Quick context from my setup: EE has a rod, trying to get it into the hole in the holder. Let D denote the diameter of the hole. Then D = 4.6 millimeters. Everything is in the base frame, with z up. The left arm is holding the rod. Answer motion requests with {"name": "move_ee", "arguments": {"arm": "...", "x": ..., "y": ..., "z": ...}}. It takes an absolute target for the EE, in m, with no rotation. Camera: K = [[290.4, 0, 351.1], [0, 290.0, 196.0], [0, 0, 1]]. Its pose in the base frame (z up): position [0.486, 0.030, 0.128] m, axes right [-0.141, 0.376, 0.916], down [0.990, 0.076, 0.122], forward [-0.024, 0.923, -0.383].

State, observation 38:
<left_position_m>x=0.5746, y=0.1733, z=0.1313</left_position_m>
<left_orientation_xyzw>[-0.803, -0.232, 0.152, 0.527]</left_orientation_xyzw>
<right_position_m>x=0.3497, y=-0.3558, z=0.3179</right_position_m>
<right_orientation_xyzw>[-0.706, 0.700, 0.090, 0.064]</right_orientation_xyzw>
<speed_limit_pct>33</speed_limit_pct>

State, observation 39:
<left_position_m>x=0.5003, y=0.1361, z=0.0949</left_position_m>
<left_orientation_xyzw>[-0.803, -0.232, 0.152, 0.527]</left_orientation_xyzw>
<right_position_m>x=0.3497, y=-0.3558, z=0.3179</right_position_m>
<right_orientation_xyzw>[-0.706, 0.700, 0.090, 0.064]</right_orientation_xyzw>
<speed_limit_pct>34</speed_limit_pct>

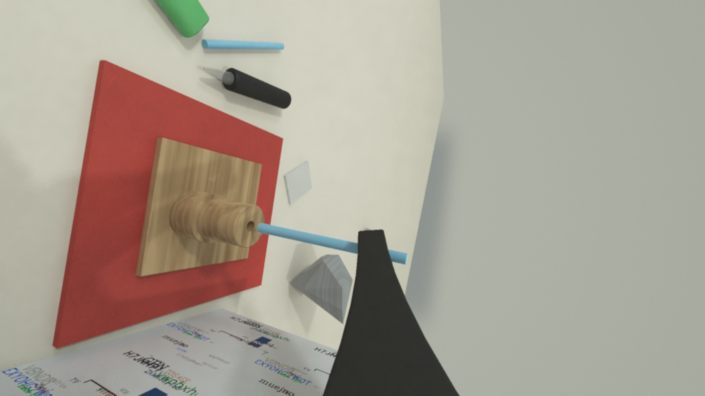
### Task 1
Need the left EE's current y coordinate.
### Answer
0.1361 m

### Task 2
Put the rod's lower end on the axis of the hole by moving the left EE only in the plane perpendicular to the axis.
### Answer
{"name": "move_ee", "arguments": {"arm": "left", "x": 0.5005, "y": 0.1360, "z": 0.0949}}
